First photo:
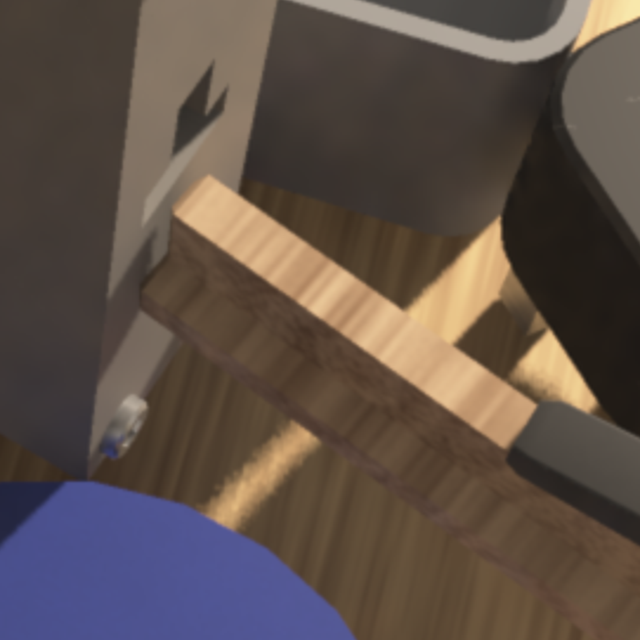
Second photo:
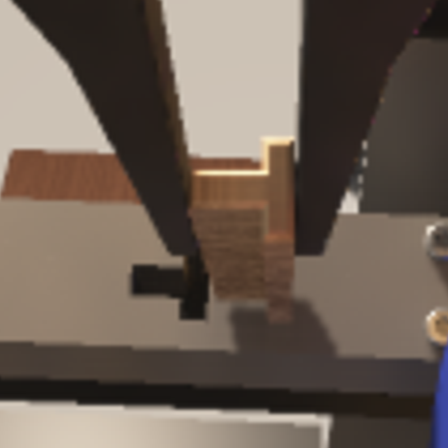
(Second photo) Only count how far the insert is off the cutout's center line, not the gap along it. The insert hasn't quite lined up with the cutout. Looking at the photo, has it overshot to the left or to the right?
It has overshot to the right.
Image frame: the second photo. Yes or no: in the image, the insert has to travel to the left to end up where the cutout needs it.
Yes
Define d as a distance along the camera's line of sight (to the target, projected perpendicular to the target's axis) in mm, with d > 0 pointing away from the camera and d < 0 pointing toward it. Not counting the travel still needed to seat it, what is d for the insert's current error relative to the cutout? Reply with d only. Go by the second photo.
-4
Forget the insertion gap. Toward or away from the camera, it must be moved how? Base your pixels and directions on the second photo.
Away from the camera
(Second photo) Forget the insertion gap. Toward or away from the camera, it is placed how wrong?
Too much toward the camera
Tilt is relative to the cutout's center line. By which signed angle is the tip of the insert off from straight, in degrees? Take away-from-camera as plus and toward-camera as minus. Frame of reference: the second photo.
+6°
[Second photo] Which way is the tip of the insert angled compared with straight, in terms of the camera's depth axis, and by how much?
Away from the camera, 6°
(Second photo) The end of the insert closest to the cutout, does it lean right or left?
It leans right.
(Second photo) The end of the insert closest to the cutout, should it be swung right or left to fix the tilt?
It should be swung left.
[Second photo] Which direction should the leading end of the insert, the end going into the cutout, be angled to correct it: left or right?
left
